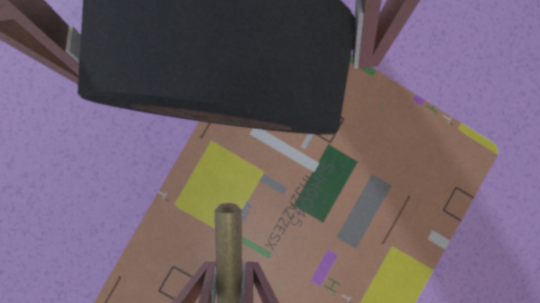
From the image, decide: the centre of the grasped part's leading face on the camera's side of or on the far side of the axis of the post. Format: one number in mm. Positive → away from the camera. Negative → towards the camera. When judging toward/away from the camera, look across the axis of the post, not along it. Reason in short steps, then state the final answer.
Leading end at (213, 118), post at (227, 204)
Gap along the axis ≈ 25.3 mm
Pushed straight on, it lands at (216, 232)
Its miss has a component of 26.7 px towards the camera
Scale that way ≈ 0.99 px/mm
Offset = 26.7 / 0.99 = 27.0 mm
So: -27.0
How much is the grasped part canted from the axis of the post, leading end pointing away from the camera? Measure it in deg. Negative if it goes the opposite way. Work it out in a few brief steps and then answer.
Leading end at (213, 118)
20 mm back along its center line: (224, 19)
If it were straight, that would be at (210, 16)
The difference has a component of 1.5 px away from the camera
At about 1.18 px/mm, that's 1.5 / 1.18 = 1.3 mm
Its back end leans asin(1.3 / 20) = 4° that way, so its leading end points towards the camera
So: -4
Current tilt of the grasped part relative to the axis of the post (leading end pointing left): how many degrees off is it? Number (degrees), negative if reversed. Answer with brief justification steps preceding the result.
Leading end at (213, 118)
20 mm back along its center line: (224, 19)
If it were straight, that would be at (210, 16)
The difference has a component of 13.8 px right
At about 4.95 px/mm, that's 13.8 / 4.95 = 2.8 mm
Its back end leans asin(2.8 / 20) = 8° that way, so its leading end points left
So: +8
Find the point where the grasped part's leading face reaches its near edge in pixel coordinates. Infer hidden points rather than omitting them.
(211, 109)
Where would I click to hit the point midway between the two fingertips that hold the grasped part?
(226, 70)
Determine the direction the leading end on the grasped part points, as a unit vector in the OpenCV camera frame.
[-0.13, 0.98, 0.15]
